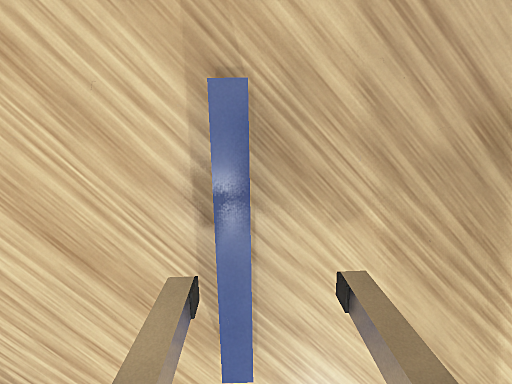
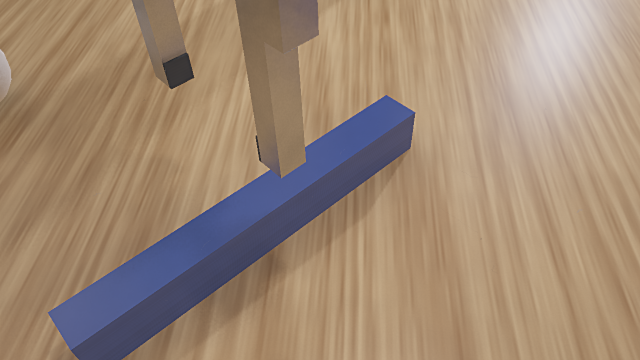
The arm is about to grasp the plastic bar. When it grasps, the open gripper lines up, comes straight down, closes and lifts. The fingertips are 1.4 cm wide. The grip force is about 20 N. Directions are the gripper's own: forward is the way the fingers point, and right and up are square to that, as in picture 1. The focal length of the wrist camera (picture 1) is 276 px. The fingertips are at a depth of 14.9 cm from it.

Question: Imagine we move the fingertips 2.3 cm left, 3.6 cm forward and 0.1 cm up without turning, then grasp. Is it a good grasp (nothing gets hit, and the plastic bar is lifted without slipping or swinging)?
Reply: No

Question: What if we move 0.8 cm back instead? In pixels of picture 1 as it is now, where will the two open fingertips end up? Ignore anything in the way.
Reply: (196, 297) and (340, 291)

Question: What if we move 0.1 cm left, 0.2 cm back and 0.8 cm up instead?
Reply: (195, 275) and (336, 270)
